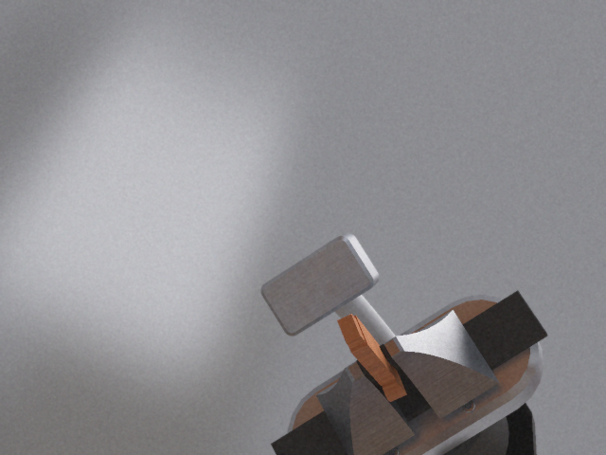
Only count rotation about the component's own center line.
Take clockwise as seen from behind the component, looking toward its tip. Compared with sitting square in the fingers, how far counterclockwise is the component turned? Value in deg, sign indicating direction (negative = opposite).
7

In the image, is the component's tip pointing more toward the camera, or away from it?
toward

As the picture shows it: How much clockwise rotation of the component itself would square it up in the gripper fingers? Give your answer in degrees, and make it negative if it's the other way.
-7

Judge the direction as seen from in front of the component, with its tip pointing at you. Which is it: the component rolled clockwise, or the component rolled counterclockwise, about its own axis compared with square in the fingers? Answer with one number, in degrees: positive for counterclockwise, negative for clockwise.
-7
